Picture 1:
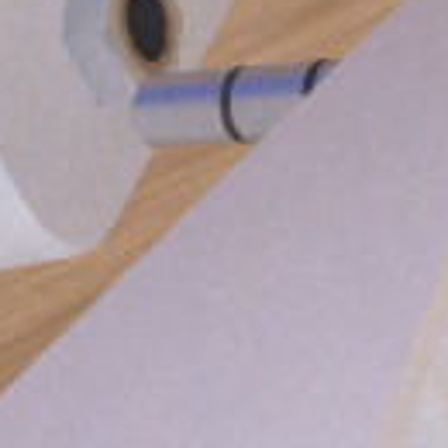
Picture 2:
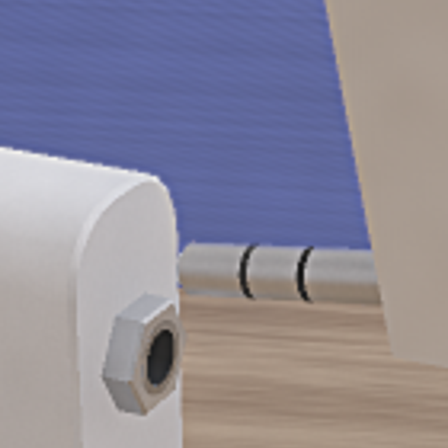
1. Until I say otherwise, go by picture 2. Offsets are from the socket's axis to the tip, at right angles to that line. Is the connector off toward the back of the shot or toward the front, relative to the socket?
Toward the front
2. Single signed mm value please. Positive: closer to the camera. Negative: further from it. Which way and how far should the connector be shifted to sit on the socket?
-7
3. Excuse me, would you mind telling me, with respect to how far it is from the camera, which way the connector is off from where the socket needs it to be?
Too near the camera
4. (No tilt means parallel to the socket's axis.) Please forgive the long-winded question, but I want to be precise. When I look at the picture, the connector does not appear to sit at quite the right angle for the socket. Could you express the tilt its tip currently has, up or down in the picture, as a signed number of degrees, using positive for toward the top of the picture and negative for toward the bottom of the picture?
-7°
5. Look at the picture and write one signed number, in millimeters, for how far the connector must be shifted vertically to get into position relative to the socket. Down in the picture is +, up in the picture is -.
+11 mm
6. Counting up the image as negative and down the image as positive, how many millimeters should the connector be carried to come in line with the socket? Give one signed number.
+11 mm
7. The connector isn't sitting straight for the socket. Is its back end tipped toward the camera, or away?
Toward
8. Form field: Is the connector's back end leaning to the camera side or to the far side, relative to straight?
The back end leans 5° to the camera side.
